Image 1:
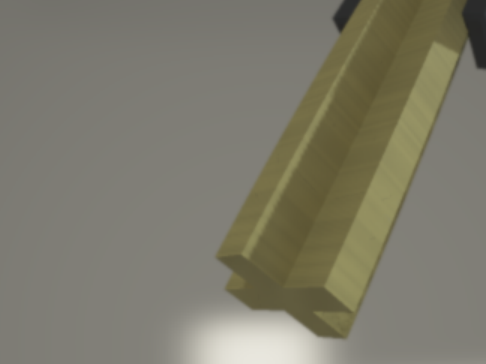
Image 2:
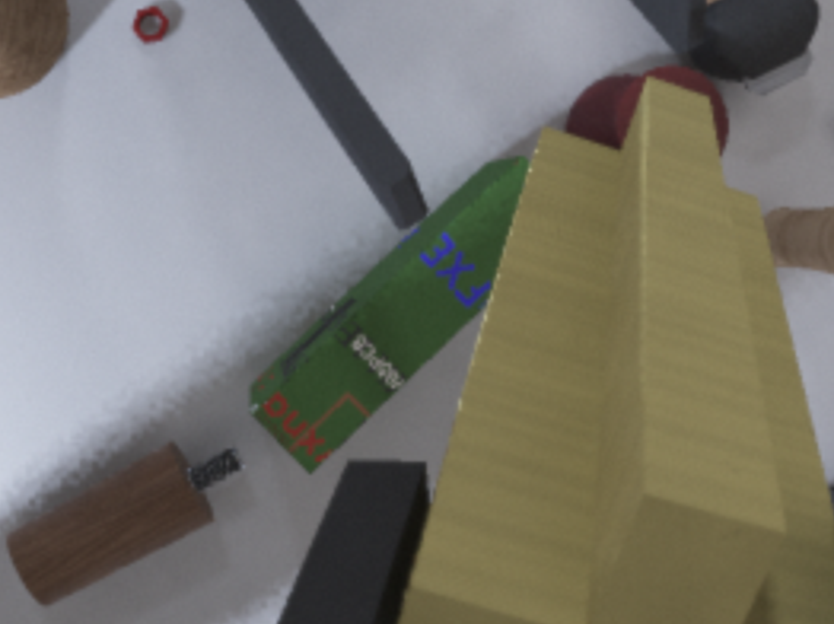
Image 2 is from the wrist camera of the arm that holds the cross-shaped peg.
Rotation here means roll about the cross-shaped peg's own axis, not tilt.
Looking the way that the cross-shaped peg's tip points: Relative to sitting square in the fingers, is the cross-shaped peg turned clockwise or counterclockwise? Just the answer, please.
Clockwise
